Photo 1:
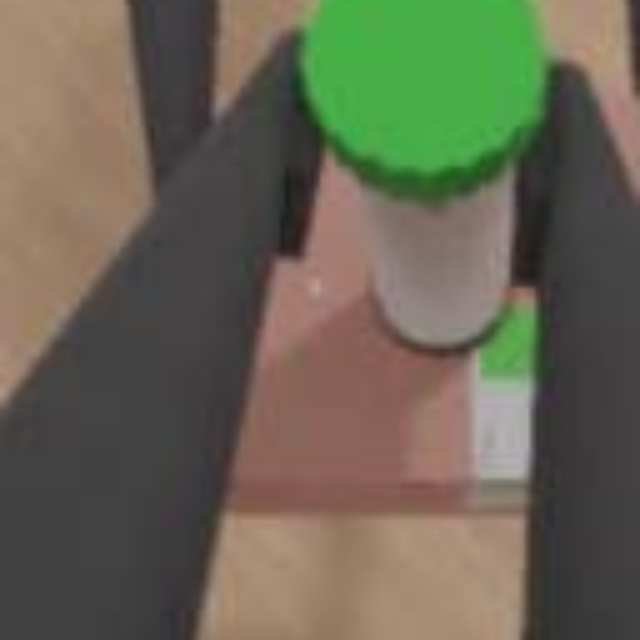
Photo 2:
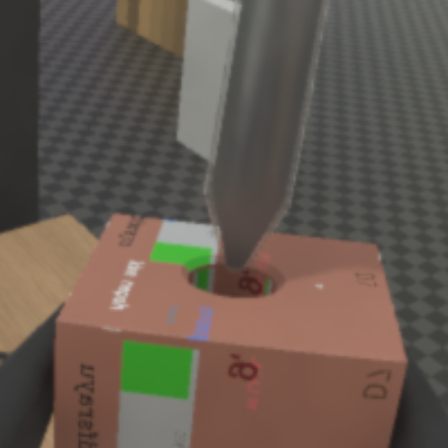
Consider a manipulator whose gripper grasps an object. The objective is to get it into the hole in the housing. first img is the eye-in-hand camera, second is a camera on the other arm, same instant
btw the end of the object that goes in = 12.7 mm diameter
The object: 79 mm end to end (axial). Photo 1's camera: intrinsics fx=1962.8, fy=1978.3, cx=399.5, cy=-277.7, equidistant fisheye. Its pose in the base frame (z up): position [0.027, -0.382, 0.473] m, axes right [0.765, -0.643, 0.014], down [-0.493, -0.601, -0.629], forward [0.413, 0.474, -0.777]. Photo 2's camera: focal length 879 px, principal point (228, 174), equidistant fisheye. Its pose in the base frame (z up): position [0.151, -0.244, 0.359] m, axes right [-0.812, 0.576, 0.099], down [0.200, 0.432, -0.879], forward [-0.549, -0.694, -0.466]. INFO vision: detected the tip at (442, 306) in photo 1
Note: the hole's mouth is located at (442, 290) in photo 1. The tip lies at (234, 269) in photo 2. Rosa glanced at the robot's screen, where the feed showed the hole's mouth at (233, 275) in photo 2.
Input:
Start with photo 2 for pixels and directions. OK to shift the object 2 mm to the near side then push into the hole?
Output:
Not yet. Tilt the object's back end 3° left, pivoting on its tip. Then make that move, and slide it straight in.
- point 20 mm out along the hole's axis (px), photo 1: (452, 245)
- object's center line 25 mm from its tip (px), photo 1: (438, 249)
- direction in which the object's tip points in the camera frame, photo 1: [0.03, 0.48, 0.88]
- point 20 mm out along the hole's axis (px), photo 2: (248, 145)
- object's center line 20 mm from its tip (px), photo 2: (257, 141)
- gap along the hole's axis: 0 mm
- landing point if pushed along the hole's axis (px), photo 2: (234, 270)
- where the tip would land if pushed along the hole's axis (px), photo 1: (442, 306)
